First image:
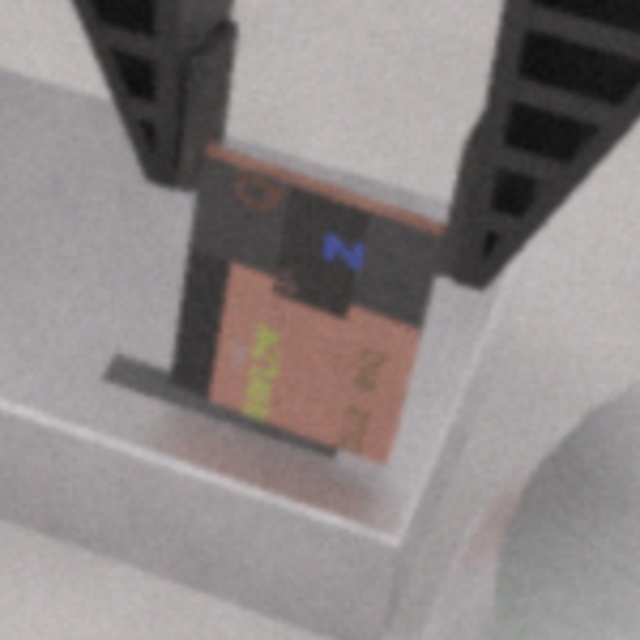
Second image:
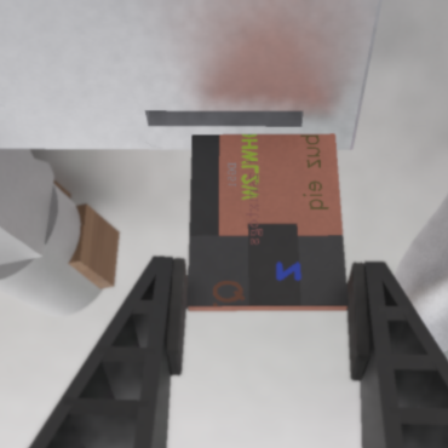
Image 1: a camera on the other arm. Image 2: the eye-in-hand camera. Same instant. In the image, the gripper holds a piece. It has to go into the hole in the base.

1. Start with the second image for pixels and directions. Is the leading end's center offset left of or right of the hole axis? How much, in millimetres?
6.6 mm right
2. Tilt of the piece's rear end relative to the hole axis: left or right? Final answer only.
right
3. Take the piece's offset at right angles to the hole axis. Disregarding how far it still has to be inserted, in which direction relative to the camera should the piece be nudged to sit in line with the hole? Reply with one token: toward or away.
toward
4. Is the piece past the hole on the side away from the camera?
Yes
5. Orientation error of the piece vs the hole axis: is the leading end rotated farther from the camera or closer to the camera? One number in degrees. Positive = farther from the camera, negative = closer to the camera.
3
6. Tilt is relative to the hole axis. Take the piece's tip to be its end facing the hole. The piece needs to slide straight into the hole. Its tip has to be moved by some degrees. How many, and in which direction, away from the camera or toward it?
3 degrees, toward the camera.
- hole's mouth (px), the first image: (223, 404)
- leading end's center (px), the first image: (278, 419)
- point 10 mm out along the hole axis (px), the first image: (229, 340)
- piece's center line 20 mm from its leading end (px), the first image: (306, 280)
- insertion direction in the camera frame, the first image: [0.00, 0.69, 0.73]
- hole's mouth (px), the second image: (224, 118)
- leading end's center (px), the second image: (263, 137)
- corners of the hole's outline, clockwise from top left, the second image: (144, 110), (303, 110), (302, 126), (148, 126)
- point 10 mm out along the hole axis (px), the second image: (222, 169)
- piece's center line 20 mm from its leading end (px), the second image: (265, 239)
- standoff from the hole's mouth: 2.5 mm
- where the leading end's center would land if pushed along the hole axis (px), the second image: (263, 124)
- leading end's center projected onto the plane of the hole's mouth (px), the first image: (276, 435)
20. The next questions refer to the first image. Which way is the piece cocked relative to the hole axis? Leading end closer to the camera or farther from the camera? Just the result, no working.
closer
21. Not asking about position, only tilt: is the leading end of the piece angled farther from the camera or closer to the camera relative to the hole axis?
closer
